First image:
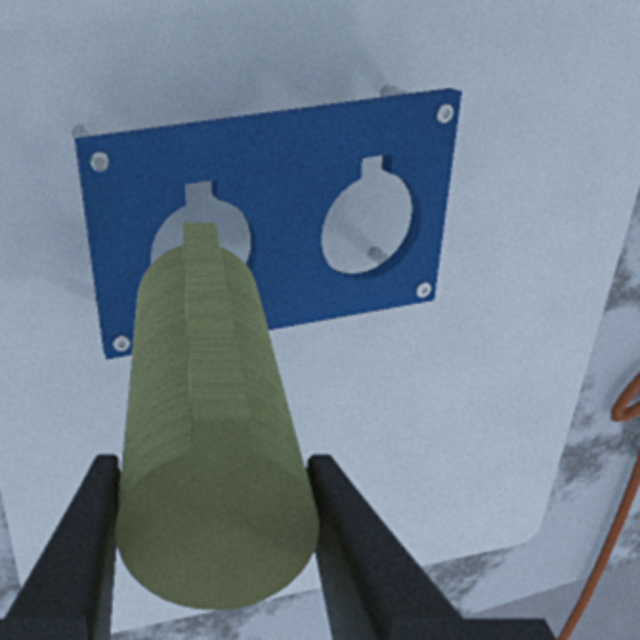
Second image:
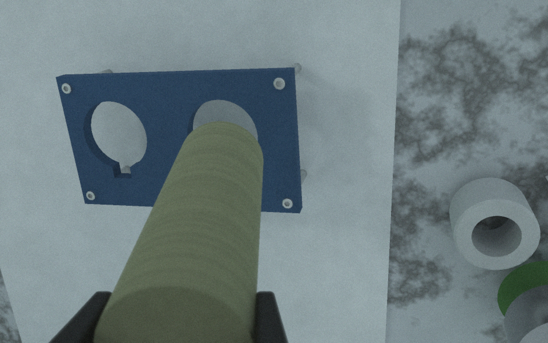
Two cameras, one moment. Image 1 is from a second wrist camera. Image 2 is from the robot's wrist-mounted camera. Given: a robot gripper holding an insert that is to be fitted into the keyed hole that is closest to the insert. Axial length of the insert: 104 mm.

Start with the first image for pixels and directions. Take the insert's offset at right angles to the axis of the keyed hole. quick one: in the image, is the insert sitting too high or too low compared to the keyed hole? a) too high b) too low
b
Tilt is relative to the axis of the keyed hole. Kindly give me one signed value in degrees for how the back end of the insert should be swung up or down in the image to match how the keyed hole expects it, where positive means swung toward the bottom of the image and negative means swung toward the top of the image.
+2°
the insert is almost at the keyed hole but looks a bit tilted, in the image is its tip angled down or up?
its tip is angled down.
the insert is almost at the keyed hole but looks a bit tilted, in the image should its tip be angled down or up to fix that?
its tip should be angled up.
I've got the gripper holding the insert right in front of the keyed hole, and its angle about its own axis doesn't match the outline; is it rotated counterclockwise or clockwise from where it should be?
It's rotated 4° clockwise from where it should be.
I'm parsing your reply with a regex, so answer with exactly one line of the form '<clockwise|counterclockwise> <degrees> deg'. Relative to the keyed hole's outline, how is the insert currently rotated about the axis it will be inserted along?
clockwise 4 deg
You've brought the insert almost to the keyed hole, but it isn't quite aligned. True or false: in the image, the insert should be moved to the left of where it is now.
False
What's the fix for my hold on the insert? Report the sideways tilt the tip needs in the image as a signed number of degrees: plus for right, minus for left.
-14°
